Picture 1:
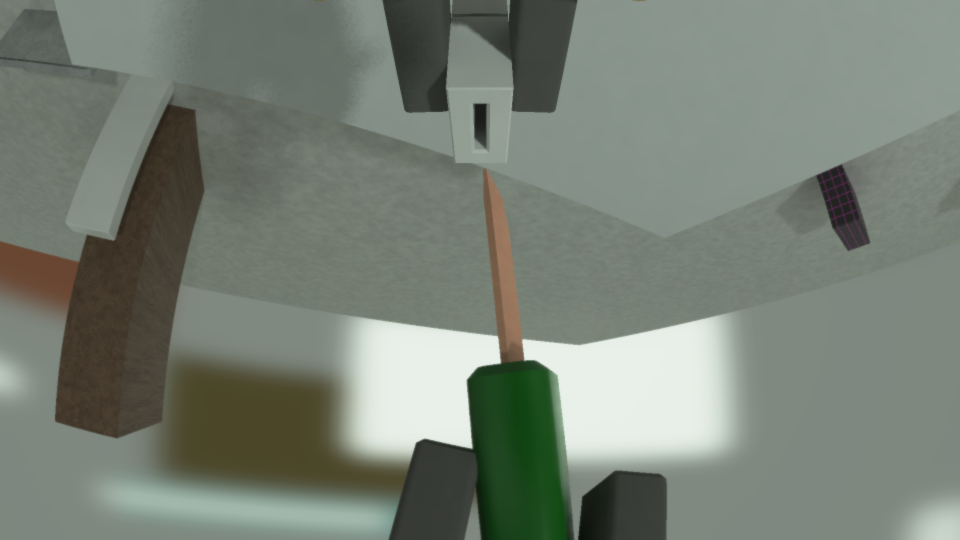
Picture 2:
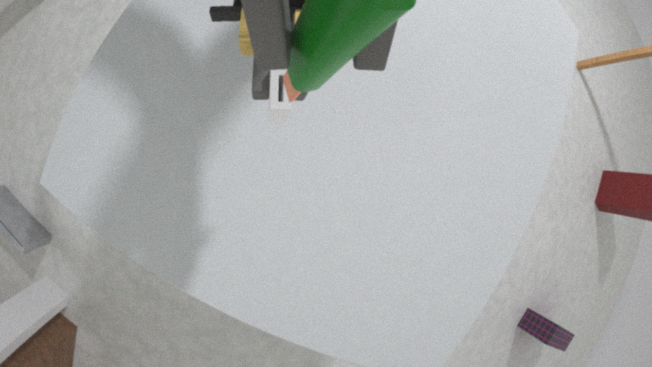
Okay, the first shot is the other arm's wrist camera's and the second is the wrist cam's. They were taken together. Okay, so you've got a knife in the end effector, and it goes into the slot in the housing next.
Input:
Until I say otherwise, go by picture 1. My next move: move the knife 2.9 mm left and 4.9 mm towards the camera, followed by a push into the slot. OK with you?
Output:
No. Swing the knife's back end 5° left, pivoting on its tip. Twist it 17° clockwise, as seen from its back end. Then make that move, and slide it straight in.
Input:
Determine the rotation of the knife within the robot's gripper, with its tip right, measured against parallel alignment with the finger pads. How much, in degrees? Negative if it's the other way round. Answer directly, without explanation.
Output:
-16
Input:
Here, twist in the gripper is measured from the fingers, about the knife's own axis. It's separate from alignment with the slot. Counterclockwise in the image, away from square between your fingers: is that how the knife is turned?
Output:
Yes
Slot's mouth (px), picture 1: [480, 130]
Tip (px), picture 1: [493, 184]
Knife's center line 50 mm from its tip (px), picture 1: [519, 413]
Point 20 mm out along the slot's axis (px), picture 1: [480, 206]
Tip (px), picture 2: [286, 91]
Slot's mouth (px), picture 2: [280, 88]
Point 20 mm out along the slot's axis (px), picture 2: [282, 79]
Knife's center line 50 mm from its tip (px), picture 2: [307, 61]
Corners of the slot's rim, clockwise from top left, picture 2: [278, 75], [283, 75], [282, 101], [278, 101]
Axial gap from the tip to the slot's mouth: 11.9 mm
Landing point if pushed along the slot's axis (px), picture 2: [285, 95]
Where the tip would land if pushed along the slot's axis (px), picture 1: [492, 142]
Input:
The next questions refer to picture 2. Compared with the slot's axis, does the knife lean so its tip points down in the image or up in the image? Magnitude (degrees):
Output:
Down, 2°
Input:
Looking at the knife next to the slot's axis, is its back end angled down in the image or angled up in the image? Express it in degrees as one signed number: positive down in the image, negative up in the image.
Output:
-2
